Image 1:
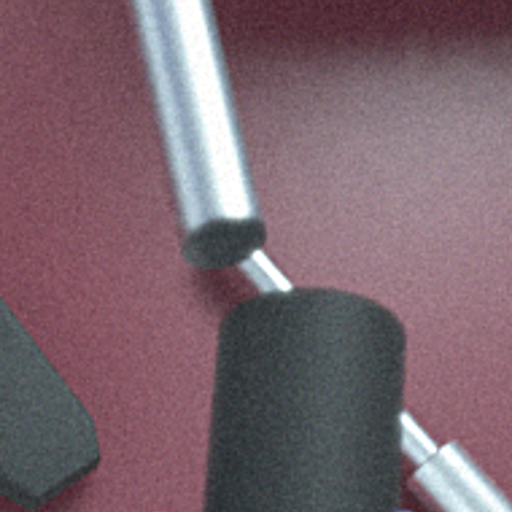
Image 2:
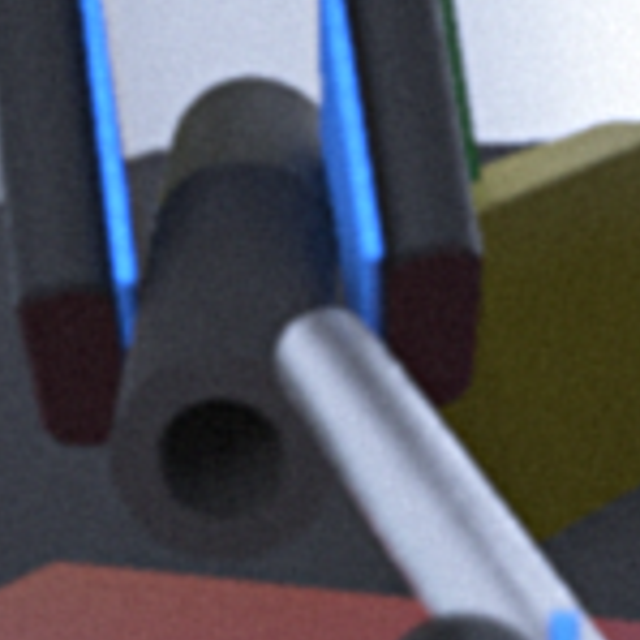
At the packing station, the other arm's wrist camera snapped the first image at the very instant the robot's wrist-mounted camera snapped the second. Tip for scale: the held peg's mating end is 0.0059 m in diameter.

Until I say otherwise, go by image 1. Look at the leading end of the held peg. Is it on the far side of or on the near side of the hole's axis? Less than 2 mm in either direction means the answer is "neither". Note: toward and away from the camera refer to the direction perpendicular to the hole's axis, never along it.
Near side

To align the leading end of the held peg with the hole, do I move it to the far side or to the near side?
Far side

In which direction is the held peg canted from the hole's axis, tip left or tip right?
Right

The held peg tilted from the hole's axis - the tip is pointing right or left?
Right
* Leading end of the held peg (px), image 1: (223, 242)
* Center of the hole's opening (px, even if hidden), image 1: (311, 339)
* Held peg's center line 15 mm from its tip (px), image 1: (182, 66)
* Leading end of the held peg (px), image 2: (326, 359)
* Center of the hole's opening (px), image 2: (222, 459)
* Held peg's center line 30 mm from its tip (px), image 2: (484, 585)
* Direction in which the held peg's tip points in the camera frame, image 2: [-0.31, -0.51, 0.80]
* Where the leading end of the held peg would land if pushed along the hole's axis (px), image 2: (327, 342)
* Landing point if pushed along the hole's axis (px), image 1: (221, 276)

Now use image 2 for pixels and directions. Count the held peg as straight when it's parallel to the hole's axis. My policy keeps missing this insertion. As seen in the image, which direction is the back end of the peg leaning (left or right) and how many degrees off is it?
Right, 15 degrees
